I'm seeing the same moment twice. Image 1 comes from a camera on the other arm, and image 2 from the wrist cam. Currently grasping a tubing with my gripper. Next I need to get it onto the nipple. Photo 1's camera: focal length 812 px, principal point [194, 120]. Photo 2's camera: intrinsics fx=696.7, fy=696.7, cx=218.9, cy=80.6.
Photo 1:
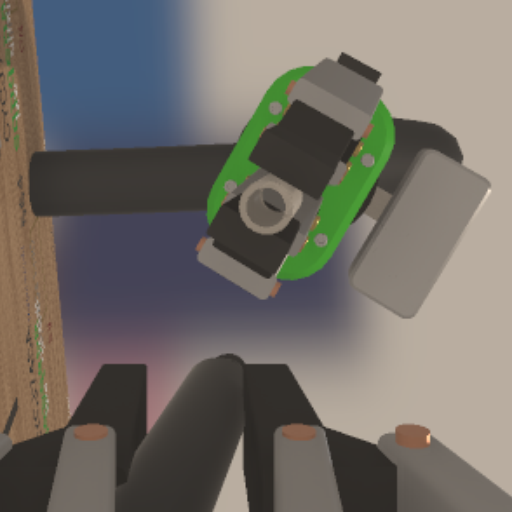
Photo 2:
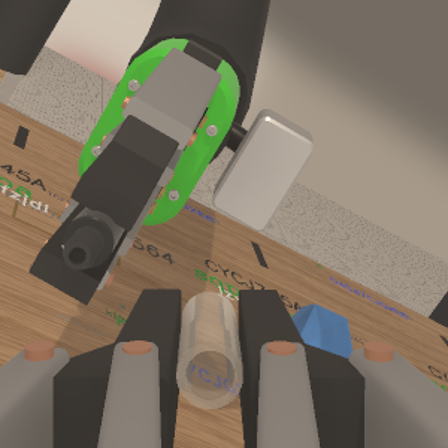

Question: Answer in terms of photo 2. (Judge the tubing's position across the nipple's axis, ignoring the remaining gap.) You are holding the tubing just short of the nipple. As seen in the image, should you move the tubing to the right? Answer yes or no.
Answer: No
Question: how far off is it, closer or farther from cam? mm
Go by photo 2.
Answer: farther, 1.2 mm
